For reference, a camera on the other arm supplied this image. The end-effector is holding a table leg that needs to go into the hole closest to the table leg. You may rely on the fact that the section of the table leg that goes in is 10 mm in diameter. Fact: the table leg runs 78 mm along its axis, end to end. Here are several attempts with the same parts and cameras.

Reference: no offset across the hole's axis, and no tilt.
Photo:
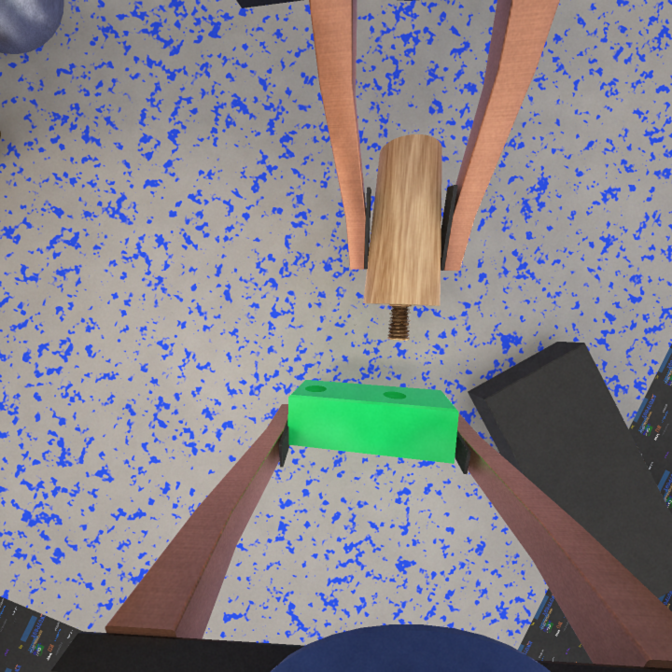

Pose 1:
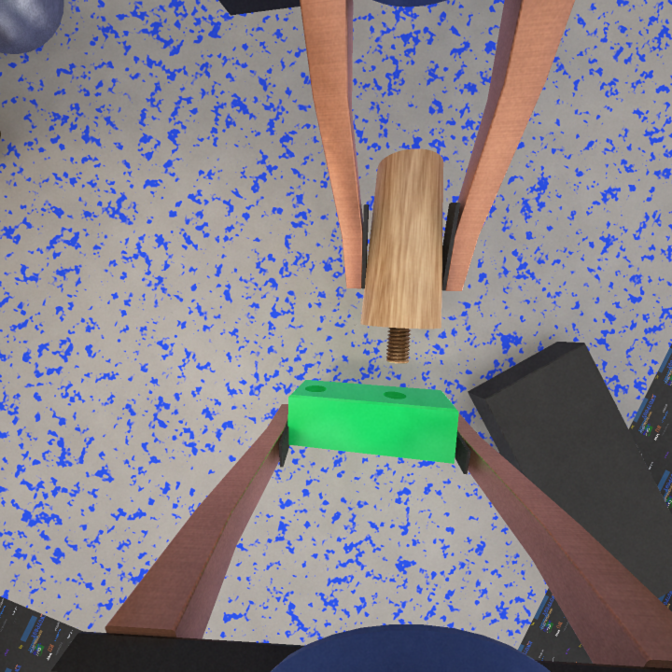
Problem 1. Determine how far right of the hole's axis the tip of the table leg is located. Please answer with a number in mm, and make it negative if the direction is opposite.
0
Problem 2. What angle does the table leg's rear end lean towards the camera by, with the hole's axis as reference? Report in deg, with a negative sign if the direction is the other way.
0.0
